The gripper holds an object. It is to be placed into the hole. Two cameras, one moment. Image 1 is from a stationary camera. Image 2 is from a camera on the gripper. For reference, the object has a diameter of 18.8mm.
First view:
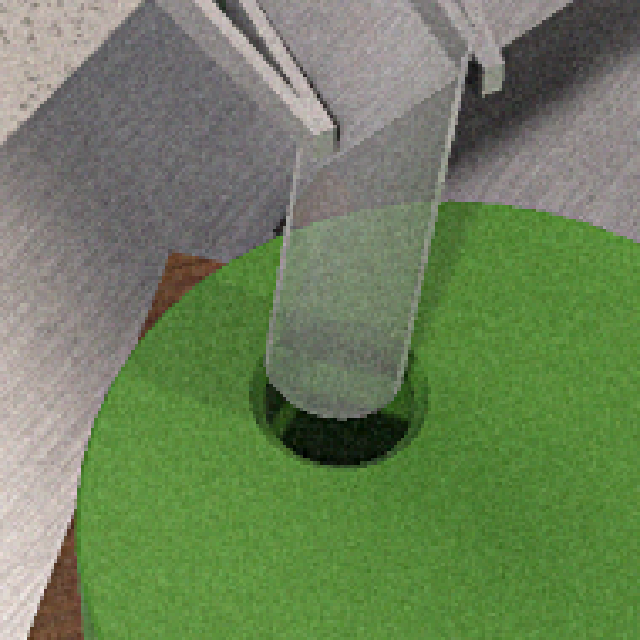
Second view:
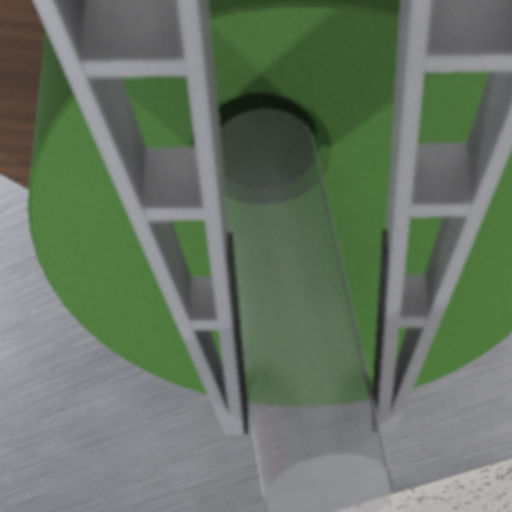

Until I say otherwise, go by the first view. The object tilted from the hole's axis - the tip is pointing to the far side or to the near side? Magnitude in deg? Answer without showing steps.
7° to the near side

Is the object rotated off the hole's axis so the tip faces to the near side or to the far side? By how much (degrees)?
7° to the near side

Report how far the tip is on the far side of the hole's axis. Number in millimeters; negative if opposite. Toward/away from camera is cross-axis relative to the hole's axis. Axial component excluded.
+1.8

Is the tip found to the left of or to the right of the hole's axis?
Left

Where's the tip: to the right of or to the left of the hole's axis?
Left

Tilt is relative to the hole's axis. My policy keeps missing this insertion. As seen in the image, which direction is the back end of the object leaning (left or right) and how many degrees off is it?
Right, 6 degrees

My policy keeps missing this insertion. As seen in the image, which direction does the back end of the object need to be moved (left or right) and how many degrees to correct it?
Left, 6 degrees
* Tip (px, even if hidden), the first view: (333, 370)
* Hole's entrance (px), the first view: (339, 393)
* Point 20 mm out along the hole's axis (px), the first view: (343, 305)
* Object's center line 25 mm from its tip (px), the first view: (357, 240)
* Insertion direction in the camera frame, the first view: [-0.03, 0.66, 0.75]
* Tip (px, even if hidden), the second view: (260, 153)
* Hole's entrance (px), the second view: (261, 151)
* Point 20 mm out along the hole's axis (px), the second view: (260, 241)
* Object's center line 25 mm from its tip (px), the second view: (282, 260)
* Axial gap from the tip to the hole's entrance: 2.8 mm
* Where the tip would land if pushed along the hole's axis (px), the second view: (260, 141)
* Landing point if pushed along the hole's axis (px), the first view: (332, 382)

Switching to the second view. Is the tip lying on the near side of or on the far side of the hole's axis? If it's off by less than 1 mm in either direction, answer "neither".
Near side
